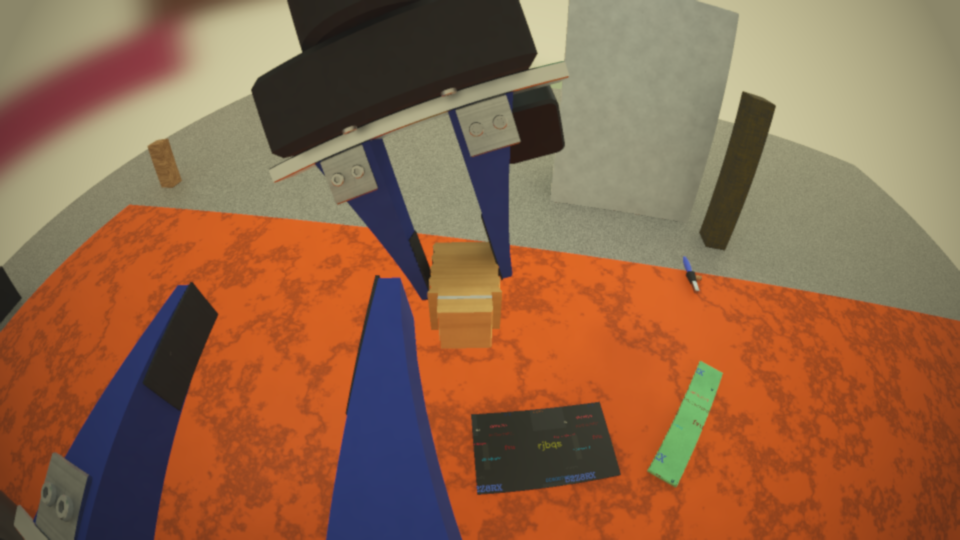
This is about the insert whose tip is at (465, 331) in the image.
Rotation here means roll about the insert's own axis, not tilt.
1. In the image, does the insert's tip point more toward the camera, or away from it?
Toward

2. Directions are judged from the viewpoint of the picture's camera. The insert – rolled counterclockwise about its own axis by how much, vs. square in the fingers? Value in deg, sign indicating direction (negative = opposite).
-18

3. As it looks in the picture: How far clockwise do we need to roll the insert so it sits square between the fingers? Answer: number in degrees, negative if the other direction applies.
-18
